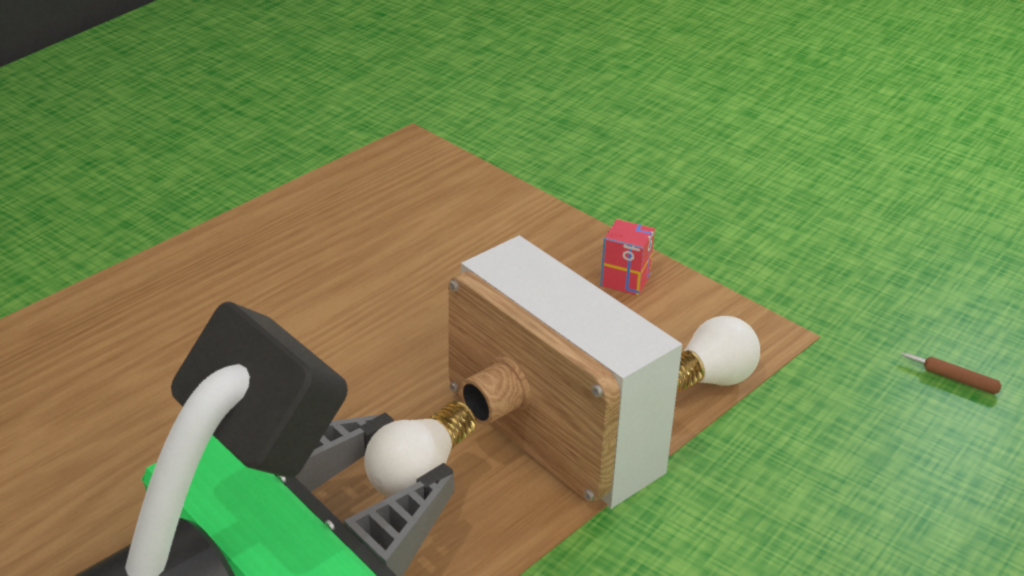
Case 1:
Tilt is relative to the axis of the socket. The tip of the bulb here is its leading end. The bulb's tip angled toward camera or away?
away
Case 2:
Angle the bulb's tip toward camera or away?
toward
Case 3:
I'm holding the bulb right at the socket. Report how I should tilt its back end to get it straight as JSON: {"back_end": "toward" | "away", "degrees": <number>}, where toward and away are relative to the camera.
{"back_end": "away", "degrees": 8}
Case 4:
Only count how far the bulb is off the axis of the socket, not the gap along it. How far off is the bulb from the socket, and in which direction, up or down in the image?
2.5 mm down
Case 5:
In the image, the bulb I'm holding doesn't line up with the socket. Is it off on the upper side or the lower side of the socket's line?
lower
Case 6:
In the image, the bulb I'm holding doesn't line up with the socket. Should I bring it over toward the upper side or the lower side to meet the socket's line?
upper
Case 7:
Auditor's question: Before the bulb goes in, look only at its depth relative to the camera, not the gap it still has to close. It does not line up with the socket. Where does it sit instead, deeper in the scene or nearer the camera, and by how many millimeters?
Deeper in the scene, 2.8 mm
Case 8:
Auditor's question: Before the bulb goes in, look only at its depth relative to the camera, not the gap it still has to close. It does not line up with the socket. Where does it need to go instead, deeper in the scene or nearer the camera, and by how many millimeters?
Nearer the camera, 2.8 mm
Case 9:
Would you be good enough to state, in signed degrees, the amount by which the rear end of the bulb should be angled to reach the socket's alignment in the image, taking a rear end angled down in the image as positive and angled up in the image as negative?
-7°
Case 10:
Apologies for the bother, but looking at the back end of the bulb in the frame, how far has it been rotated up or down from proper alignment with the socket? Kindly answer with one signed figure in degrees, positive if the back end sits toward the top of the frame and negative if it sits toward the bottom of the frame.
-7°
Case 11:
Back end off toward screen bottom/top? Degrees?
Toward screen bottom, 7°
